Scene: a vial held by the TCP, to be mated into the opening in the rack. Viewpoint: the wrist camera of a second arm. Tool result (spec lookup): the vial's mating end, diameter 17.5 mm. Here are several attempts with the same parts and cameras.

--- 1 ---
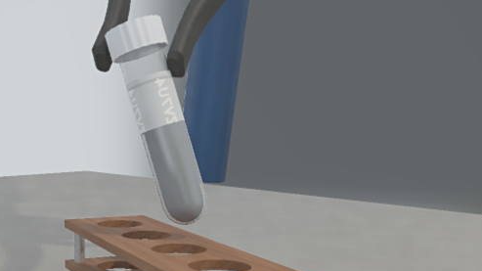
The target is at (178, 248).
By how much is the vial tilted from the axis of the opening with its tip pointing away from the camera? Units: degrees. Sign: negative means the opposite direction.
-5
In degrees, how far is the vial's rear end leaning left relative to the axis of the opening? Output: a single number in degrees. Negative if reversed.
18
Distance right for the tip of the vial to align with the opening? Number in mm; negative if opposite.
-4.2

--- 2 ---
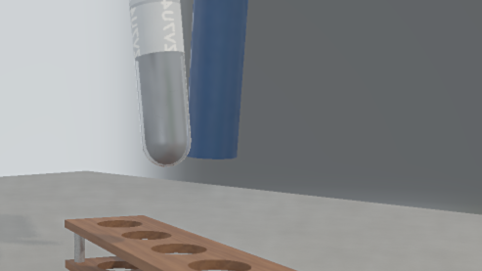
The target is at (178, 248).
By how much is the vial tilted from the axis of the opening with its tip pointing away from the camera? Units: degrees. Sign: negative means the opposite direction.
-6
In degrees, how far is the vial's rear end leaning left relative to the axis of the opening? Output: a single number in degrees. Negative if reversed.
6
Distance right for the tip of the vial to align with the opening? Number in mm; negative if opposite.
4.4

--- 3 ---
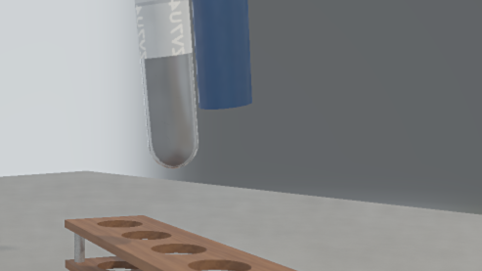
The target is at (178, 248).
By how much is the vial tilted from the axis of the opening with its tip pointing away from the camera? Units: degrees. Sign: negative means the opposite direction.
7
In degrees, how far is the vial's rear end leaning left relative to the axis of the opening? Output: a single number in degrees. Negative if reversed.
6
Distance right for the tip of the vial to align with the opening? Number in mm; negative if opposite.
1.9

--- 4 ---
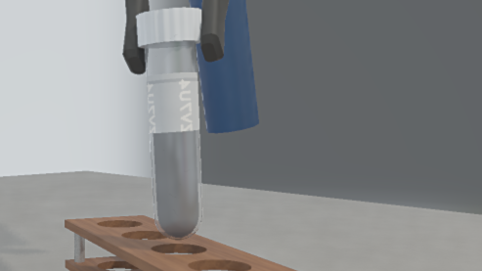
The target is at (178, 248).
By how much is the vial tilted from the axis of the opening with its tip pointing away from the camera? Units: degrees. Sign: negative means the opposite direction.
0
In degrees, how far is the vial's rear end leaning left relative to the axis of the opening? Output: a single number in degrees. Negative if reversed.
4
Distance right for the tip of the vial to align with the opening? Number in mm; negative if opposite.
-0.1

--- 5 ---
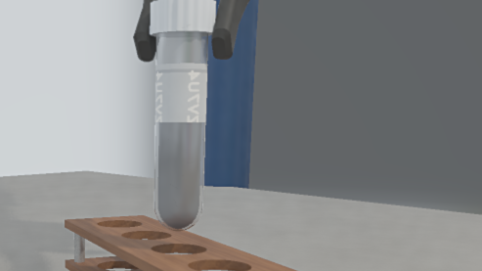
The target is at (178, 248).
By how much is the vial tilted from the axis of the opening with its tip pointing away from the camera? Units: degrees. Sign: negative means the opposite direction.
0
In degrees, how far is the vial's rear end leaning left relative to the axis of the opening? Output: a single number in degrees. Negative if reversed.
0
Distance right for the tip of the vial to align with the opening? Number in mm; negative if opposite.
0.5

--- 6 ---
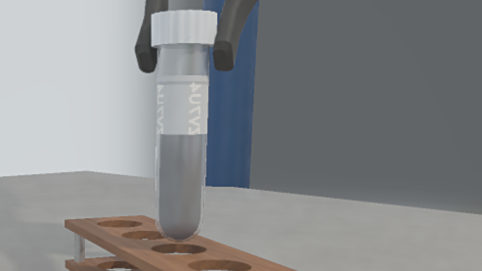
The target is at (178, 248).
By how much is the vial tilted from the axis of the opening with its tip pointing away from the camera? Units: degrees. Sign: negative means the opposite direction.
0
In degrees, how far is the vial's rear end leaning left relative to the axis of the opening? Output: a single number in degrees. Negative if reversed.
0
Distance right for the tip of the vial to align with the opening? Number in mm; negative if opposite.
0.0

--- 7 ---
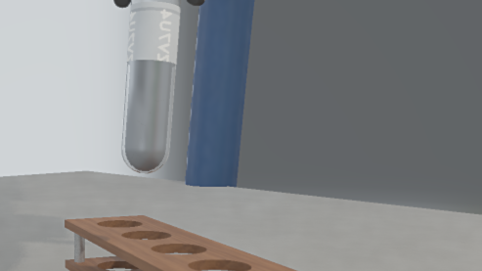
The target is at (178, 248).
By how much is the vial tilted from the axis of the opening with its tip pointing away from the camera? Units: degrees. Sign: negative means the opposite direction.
-6
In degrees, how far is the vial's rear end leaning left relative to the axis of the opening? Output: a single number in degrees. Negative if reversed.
-3
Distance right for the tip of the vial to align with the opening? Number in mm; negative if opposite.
13.2

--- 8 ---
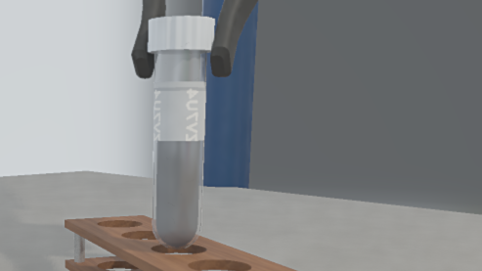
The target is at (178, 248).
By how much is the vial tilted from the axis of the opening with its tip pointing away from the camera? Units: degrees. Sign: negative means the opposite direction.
0
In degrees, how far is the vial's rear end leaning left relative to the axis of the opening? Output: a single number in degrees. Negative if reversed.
0
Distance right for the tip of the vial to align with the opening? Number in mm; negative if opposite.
0.9
